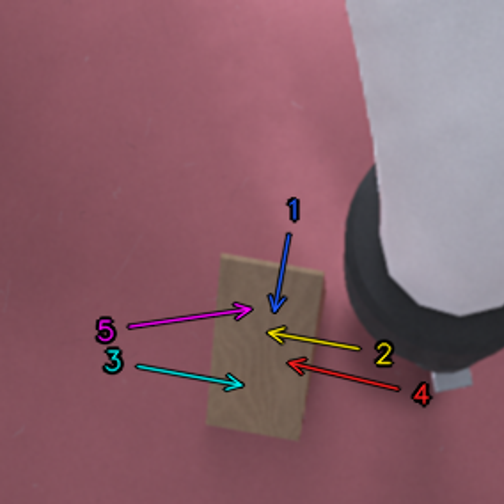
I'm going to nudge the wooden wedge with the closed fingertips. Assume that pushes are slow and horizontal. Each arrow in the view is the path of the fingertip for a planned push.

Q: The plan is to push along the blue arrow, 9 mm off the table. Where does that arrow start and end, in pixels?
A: From [288, 234] to [274, 310]

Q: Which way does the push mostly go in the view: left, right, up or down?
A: down

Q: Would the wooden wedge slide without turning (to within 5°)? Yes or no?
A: Yes
